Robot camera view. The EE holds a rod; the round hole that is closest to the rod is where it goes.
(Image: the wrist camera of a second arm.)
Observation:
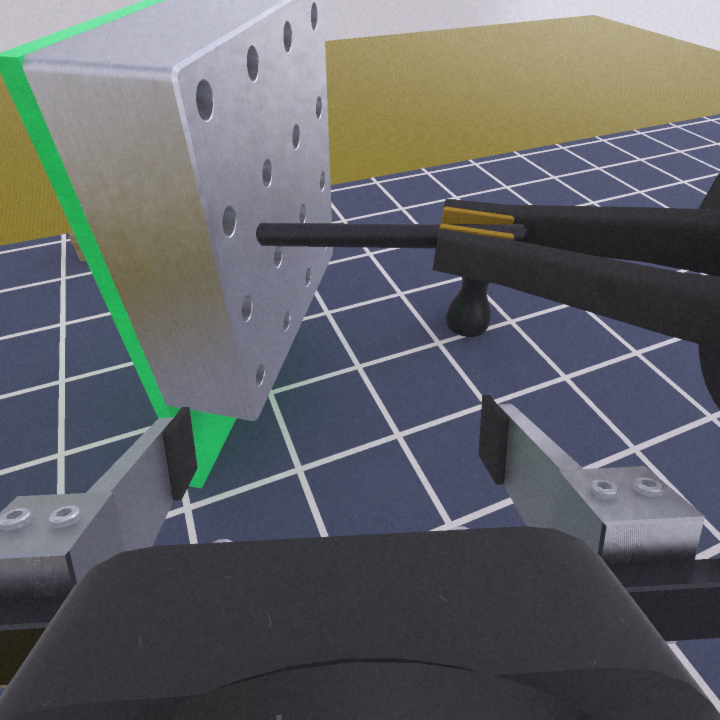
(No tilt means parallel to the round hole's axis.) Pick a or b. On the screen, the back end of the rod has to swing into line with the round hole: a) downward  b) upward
a
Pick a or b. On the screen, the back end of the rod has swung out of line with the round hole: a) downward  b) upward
b
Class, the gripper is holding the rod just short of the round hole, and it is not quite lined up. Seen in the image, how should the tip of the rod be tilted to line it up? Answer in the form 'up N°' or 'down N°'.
up 6°
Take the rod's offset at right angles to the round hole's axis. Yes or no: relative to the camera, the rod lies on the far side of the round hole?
Yes
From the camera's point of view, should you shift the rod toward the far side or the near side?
The near side
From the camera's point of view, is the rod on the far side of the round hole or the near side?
The far side
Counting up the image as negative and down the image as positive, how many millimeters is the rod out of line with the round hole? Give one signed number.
+2.7 mm
